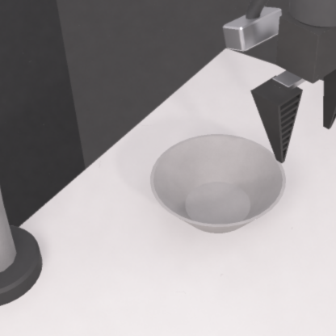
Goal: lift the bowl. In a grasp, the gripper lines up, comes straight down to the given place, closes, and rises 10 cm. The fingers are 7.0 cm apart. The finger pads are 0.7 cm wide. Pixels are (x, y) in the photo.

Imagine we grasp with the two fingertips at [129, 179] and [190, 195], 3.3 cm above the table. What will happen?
It swings in the fingers, since they grip too far from its center of mass.
